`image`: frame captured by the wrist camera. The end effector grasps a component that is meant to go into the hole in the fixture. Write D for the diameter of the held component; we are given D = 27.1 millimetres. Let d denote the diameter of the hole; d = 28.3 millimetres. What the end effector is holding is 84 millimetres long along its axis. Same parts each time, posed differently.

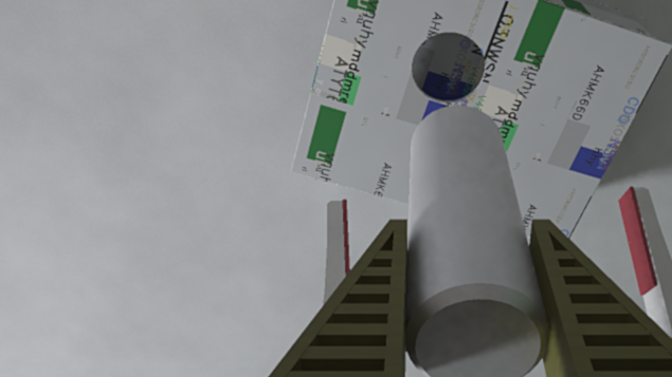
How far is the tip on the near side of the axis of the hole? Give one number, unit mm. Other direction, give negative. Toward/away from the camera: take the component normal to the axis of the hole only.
0.0

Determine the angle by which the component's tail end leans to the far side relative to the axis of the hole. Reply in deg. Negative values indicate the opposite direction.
0

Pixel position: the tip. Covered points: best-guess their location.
(456, 145)

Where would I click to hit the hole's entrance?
(448, 68)

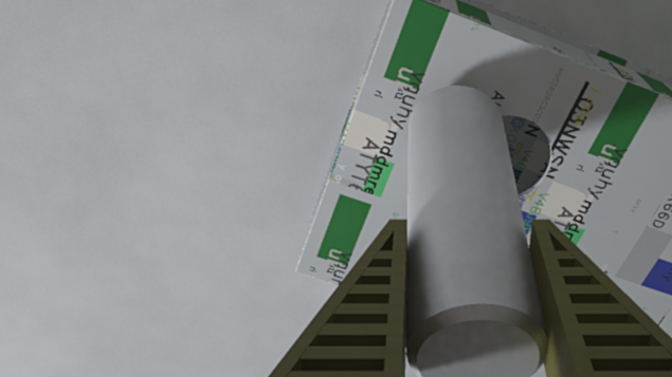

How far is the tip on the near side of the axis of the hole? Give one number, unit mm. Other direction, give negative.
16.1

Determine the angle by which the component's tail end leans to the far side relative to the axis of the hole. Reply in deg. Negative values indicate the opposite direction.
10

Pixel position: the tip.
(455, 123)

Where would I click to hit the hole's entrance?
(505, 159)

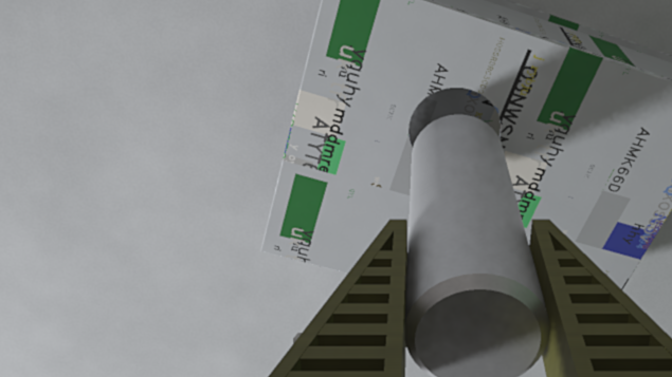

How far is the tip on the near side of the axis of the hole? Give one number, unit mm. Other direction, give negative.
-4.0

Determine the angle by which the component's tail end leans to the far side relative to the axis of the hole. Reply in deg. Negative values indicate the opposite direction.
-3

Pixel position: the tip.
(457, 155)

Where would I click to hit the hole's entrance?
(454, 131)

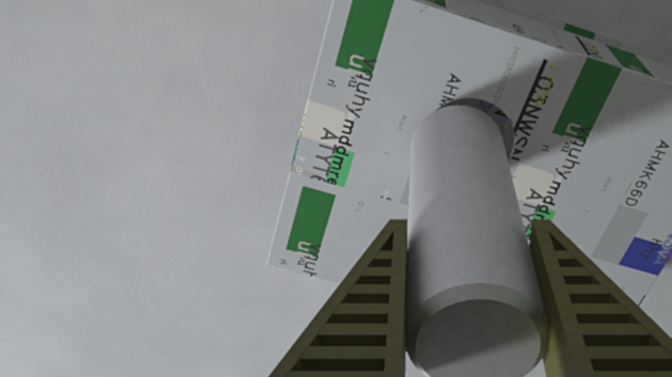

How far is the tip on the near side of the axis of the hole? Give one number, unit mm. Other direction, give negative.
-0.1

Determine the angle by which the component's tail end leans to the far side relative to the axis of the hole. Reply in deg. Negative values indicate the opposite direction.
1

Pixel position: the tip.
(456, 145)

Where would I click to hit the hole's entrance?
(467, 142)

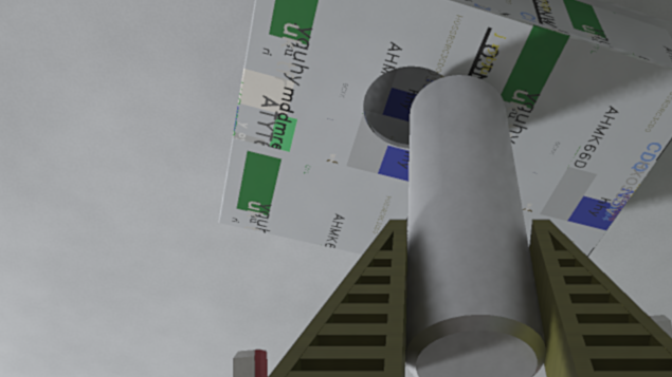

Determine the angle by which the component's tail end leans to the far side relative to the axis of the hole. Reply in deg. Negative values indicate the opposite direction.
1

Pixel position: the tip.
(457, 112)

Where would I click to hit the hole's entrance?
(412, 109)

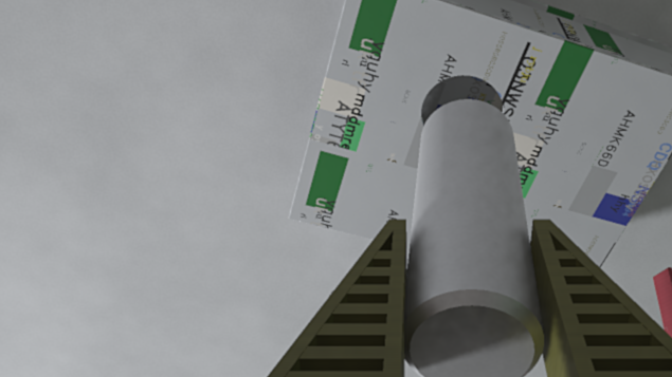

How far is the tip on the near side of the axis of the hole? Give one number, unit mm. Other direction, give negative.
9.0

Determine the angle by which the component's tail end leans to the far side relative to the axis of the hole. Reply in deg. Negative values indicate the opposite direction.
-2

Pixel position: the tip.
(467, 138)

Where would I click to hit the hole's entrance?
(462, 113)

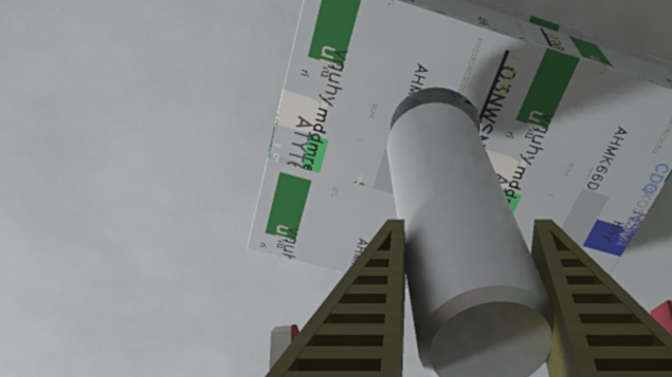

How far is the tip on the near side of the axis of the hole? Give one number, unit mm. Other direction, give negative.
1.6

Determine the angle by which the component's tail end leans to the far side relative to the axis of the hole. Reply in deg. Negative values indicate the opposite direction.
1

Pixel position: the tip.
(432, 142)

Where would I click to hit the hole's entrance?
(435, 130)

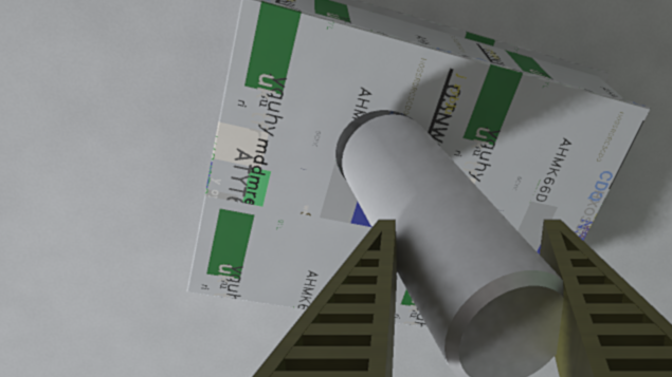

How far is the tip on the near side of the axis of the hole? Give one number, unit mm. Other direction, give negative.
2.0

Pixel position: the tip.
(386, 155)

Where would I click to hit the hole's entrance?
(382, 153)
